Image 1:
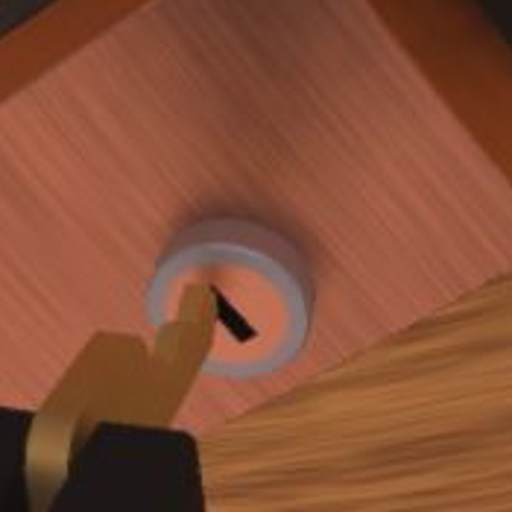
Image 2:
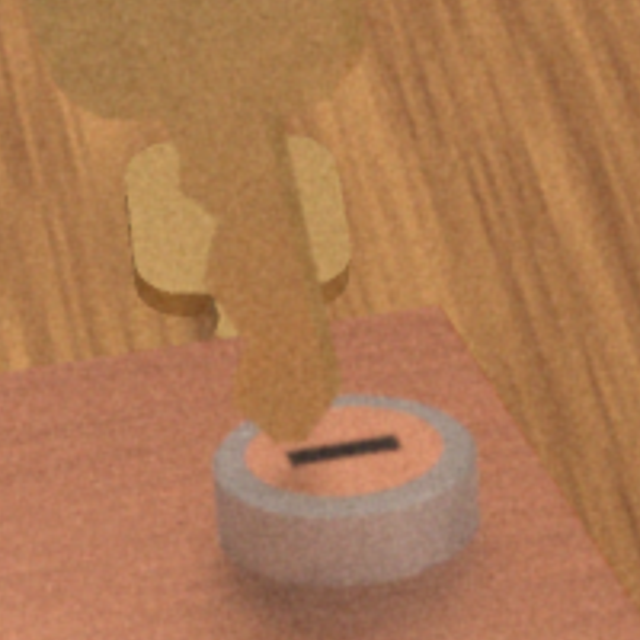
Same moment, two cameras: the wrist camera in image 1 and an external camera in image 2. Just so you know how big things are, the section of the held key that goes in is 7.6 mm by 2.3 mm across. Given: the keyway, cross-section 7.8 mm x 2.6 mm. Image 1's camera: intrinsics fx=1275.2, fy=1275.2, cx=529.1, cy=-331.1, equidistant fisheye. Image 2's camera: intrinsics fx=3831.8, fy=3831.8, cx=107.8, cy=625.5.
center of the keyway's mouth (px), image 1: (227, 314)
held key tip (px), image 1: (206, 302)
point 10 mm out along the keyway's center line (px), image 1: (212, 367)
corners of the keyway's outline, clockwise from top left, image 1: (195, 294), (213, 284), (259, 334), (240, 343)
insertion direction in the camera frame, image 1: [-0.06, -0.10, 0.99]
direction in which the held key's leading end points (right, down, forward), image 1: [0.01, 0.03, 1.00]
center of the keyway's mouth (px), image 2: (343, 450)
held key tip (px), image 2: (295, 434)
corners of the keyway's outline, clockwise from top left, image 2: (284, 451), (394, 434), (403, 449), (292, 467)
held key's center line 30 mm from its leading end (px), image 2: (199, 30)
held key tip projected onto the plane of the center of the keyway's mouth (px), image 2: (297, 457)
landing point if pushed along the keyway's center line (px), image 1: (208, 293)
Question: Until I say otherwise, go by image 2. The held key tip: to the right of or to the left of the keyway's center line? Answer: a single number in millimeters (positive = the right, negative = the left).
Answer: -3
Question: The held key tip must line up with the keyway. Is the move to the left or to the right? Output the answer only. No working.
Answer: right
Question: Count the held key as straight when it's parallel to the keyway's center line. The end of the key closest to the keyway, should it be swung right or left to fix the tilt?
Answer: It should be swung left.
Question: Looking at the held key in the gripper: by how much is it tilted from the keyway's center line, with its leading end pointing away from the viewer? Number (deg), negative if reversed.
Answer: 1
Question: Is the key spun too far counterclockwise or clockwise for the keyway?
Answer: Clockwise
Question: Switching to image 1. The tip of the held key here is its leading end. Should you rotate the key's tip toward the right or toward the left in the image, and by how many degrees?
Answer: Toward the left, 6°
